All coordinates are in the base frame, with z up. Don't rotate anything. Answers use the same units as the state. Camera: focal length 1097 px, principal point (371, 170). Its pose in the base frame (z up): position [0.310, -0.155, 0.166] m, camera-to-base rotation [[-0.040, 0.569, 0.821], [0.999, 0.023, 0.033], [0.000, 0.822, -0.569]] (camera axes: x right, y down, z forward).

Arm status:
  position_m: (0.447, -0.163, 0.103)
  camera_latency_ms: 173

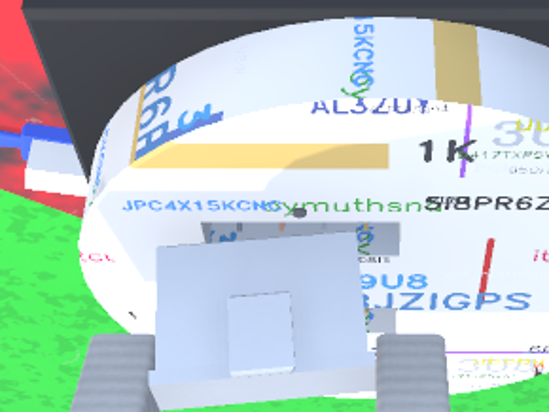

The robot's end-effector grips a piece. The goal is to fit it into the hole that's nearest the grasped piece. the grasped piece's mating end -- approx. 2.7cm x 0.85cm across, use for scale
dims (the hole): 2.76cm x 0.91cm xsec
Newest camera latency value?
173 ms
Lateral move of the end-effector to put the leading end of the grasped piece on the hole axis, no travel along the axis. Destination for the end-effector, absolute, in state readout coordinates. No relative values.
(0.448, -0.157, 0.103)
